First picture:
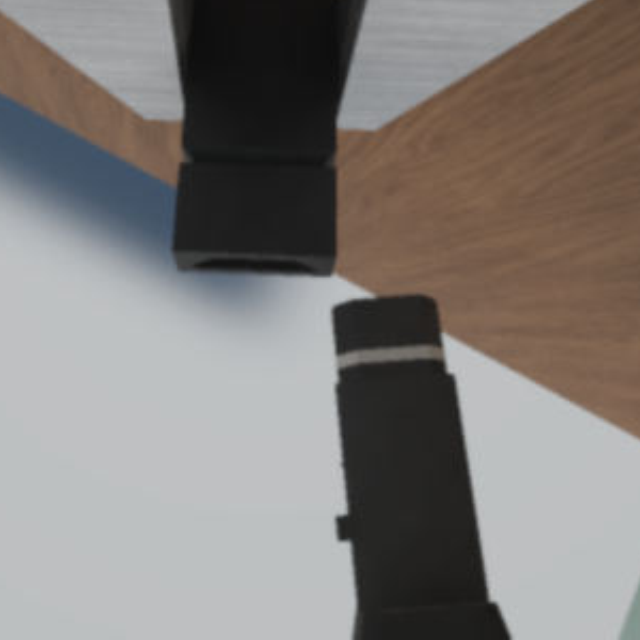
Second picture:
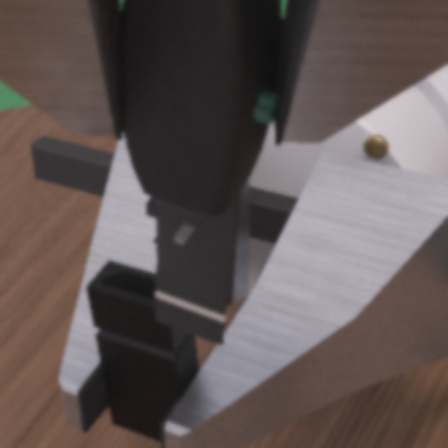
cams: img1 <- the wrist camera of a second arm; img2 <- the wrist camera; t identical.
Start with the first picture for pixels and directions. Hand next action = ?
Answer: Tilt the grasped piece's back end 6° to the left, pivoting on its tip. Shift the grasped piece 12 mm to the left and 6 mm nearer to the camera. Then guide it straight in.
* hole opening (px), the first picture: [254, 264]
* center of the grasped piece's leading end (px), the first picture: [384, 299]
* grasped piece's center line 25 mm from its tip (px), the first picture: [422, 594]
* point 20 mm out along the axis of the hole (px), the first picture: [243, 505]
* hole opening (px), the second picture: [137, 284]
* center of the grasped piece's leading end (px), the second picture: [192, 327]
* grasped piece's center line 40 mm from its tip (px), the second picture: [200, 78]
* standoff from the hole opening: 1 mm
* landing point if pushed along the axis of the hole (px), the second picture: [193, 334]
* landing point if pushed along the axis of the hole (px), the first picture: [384, 286]
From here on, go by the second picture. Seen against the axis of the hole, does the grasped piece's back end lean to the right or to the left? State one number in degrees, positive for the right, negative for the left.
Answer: 5
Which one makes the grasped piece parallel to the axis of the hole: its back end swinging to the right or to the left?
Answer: left
